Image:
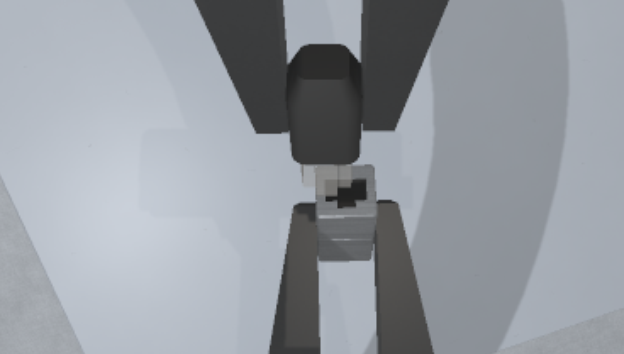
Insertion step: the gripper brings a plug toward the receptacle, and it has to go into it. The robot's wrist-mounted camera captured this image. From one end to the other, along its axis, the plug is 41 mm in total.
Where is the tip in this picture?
(327, 176)
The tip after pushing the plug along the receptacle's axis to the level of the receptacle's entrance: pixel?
(327, 223)
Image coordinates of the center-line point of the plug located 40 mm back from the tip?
(323, 64)
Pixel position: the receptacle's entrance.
(345, 189)
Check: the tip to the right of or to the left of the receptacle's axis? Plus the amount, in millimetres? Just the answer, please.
Left, 4.9 mm
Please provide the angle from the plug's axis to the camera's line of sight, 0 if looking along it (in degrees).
32.8°
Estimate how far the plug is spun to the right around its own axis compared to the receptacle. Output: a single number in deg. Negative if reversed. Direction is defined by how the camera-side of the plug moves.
-2.0
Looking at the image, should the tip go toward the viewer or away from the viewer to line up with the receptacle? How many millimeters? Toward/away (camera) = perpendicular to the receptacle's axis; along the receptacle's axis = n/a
Away, 10.5 mm
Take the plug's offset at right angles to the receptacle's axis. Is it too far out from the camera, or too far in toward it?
Too far in toward the camera, 10.5 mm.
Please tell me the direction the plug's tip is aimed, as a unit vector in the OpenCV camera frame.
[0.02, 0.58, 0.81]
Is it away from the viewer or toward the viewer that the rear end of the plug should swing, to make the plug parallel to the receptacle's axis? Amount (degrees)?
Toward, 4.5°
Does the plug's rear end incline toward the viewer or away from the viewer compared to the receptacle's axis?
Away
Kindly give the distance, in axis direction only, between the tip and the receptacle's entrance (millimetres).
27.6 mm
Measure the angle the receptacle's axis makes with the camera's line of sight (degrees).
27.1°
